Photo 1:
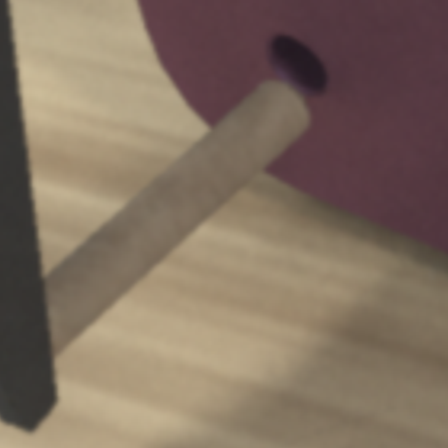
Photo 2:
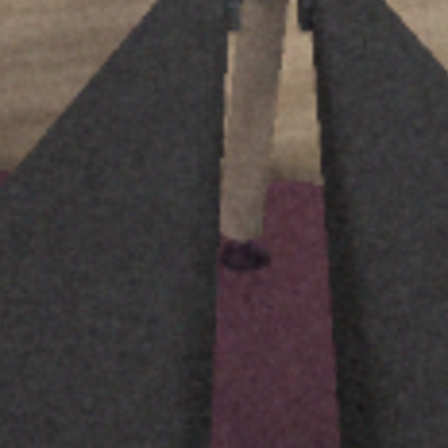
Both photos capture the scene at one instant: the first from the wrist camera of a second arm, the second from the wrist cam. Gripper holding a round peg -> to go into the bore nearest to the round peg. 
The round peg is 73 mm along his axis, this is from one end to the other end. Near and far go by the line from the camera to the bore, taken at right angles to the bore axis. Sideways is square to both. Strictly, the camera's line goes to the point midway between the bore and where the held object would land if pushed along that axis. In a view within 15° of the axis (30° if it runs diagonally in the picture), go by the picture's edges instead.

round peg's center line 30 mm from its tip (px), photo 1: [102, 269]
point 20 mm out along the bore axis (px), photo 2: [241, 150]
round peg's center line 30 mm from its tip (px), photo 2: [257, 69]
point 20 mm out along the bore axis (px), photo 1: [188, 182]
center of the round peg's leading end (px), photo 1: [292, 99]
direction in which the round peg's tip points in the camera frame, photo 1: [0.61, -0.64, 0.46]
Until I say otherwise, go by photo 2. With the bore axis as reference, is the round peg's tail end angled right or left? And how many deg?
right, 6°
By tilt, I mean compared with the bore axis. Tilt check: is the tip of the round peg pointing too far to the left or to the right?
left
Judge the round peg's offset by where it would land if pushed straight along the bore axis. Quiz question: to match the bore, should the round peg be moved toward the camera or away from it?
Toward it
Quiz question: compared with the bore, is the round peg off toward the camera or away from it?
Away from it
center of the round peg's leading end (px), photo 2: [239, 233]
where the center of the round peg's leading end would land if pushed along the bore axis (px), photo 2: [240, 246]
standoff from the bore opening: 3 mm
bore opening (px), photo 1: [296, 65]
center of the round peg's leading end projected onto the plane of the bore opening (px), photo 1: [306, 84]
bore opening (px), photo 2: [245, 255]
